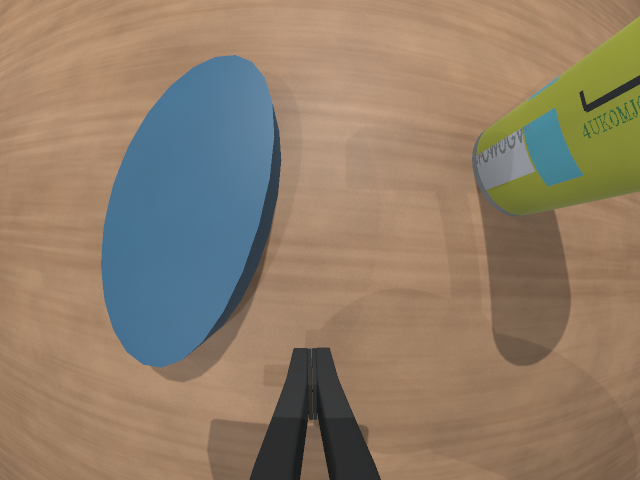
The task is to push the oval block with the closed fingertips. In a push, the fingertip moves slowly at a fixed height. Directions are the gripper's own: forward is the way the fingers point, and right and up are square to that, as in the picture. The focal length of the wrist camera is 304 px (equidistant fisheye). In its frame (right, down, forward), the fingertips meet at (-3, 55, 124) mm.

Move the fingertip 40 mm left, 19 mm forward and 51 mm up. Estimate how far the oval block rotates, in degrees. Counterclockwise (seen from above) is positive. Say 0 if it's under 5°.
0

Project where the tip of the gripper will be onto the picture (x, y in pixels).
(217, 242)

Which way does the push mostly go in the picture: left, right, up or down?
up

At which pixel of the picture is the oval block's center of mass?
(191, 208)
